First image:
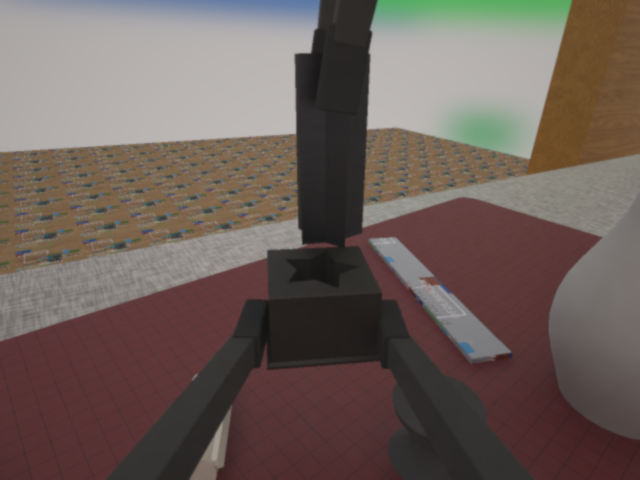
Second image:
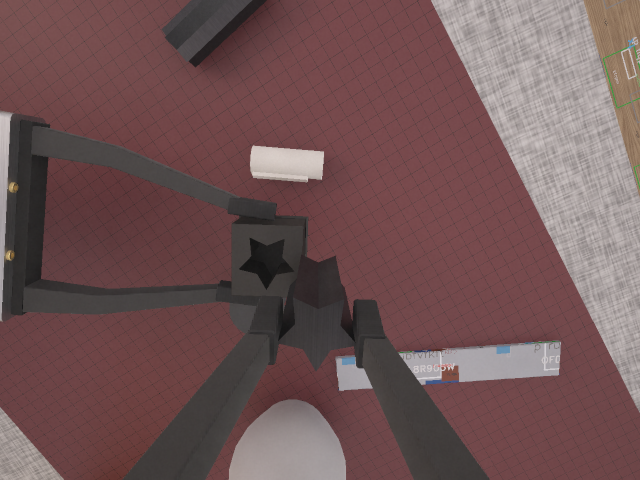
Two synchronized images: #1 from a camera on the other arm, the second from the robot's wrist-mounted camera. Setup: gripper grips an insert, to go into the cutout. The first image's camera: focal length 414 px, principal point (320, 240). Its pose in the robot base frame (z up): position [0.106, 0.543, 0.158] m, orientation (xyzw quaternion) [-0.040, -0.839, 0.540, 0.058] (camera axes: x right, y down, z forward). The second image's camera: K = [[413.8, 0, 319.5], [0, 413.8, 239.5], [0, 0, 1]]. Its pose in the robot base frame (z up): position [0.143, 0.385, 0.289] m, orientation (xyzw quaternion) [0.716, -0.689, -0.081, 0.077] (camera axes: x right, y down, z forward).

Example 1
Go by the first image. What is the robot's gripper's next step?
Move the insert 3.2 mm to the left and 26.9 mm toward the viewer. Then guide it straight in.
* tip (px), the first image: (328, 235)
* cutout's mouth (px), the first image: (319, 268)
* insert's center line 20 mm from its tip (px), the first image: (328, 189)
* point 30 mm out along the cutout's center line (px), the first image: (320, 189)
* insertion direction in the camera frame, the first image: [-0.01, 0.91, 0.42]
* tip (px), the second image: (317, 277)
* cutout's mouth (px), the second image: (266, 261)
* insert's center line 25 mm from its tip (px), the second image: (317, 292)
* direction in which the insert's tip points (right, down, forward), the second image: [-0.01, -0.17, 0.98]
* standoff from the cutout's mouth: 1.6 mm
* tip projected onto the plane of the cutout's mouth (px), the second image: (317, 277)
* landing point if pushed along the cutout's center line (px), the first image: (328, 238)

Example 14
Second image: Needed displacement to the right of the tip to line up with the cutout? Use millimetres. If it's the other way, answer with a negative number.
-27.1
